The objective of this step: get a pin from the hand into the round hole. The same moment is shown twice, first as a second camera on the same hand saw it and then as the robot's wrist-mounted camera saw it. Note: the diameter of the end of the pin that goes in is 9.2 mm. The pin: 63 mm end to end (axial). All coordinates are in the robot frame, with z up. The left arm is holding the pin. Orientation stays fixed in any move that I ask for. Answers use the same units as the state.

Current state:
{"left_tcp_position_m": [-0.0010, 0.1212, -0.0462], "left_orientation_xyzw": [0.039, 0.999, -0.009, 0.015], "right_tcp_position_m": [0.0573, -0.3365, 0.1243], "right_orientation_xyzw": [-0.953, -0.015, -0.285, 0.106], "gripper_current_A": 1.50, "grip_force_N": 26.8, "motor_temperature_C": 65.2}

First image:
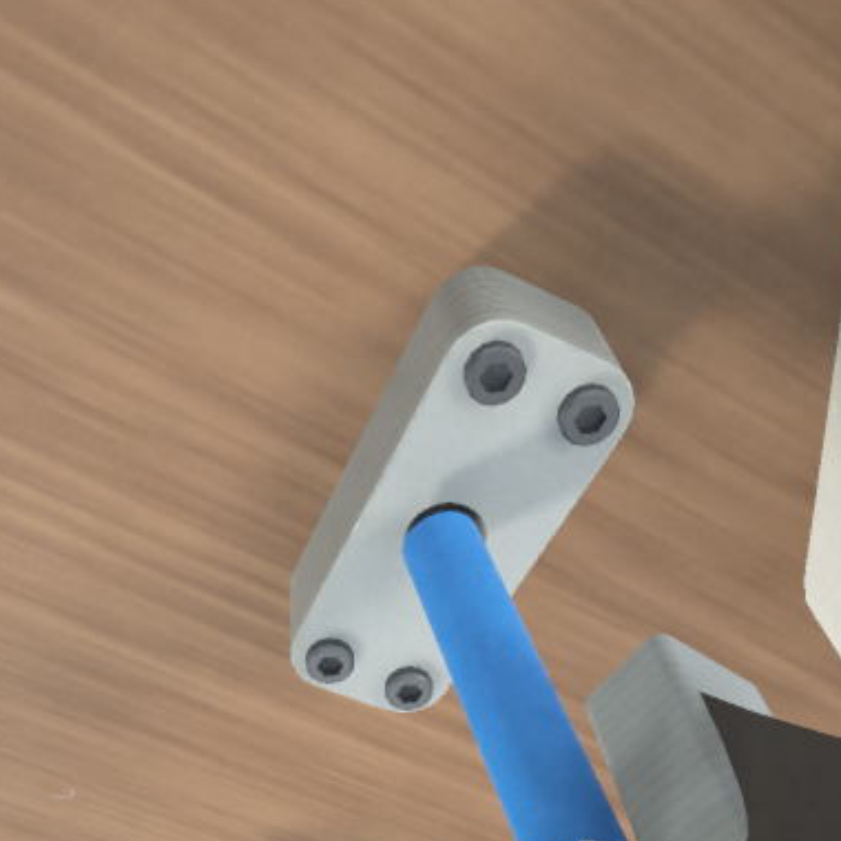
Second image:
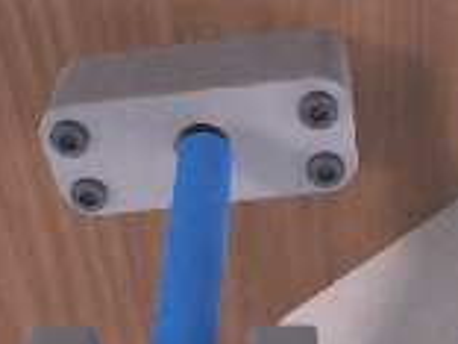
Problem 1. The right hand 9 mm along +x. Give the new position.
[0.0663, -0.3365, 0.1243]

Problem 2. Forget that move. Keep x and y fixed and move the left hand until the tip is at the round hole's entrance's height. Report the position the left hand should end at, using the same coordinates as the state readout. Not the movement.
[-0.0010, 0.1212, -0.0492]
